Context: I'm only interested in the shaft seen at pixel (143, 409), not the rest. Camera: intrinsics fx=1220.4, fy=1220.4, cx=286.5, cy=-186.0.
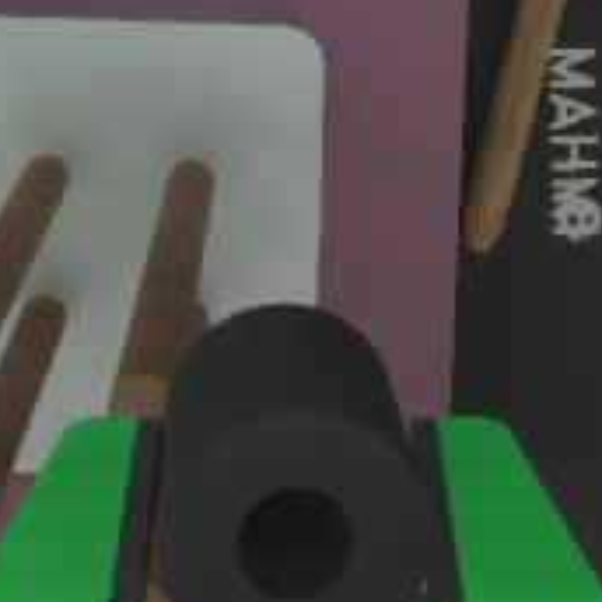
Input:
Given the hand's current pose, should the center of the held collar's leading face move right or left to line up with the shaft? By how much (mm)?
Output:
left, 13.7 mm

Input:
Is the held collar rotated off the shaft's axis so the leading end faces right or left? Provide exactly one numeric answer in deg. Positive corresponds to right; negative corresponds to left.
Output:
-4

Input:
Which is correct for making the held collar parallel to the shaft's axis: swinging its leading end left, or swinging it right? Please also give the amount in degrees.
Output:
right, 4°

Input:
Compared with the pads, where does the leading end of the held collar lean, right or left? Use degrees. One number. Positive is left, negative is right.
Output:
+4

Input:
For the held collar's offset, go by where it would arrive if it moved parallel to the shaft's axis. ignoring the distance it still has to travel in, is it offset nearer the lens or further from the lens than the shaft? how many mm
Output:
nearer the lens, 13.1 mm

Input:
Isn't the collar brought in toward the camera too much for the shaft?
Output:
Yes

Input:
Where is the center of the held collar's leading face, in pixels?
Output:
(279, 414)

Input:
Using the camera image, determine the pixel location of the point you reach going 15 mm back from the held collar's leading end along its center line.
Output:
(292, 517)

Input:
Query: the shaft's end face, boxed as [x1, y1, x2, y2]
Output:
[108, 375, 178, 443]

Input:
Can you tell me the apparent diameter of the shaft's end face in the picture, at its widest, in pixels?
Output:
71 px

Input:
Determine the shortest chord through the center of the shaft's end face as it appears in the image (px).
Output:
68 px

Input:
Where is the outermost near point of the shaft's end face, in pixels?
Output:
(147, 375)

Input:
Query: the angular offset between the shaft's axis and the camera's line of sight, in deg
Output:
31°

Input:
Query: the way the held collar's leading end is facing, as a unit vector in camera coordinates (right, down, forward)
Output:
[-0.07, -0.07, 1.00]

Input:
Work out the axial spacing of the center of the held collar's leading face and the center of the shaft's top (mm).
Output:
20.3 mm

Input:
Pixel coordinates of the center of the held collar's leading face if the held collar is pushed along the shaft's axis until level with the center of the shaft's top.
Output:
(281, 310)

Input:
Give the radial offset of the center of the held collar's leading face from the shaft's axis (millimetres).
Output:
18.9 mm
